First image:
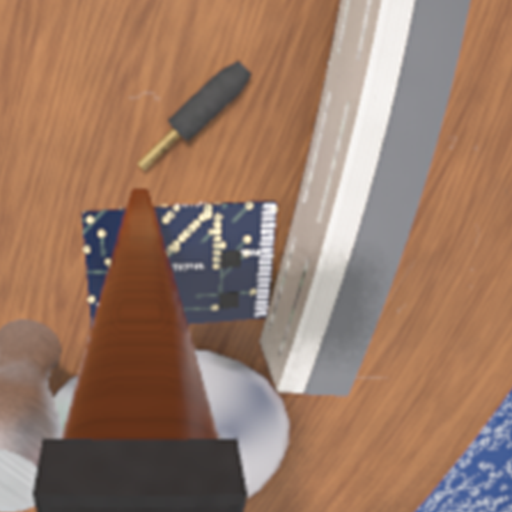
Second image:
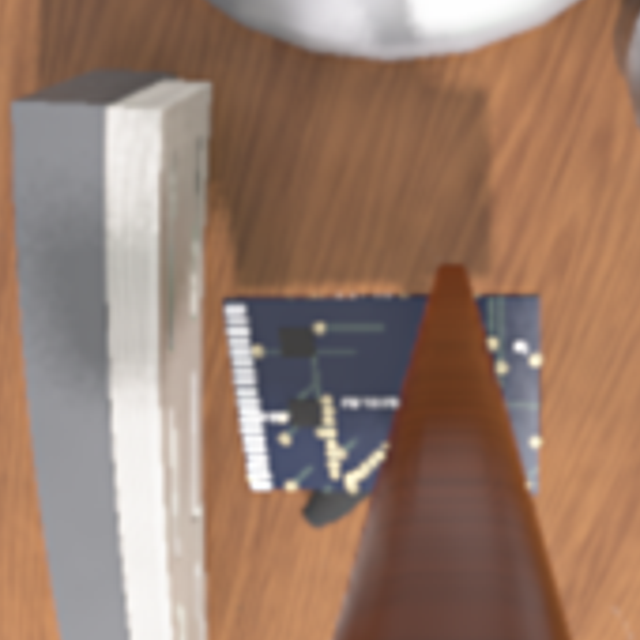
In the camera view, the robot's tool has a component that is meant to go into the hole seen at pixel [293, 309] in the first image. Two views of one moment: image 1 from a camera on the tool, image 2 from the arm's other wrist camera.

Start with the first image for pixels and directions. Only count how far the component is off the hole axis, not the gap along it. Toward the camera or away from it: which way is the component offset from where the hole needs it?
Toward

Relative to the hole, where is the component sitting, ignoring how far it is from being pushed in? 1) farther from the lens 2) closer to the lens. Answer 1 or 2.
2

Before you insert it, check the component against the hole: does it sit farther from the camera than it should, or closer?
Closer

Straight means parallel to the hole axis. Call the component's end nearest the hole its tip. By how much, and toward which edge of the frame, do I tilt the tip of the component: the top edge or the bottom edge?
10° toward the bottom edge

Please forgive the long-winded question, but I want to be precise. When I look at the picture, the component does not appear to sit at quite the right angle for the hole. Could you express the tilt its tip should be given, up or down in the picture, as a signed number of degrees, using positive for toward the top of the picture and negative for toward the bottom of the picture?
-10°

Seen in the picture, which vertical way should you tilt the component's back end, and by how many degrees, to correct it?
Up, 10°

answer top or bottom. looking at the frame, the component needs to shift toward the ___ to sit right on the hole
bottom

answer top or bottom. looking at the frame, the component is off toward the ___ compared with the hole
top
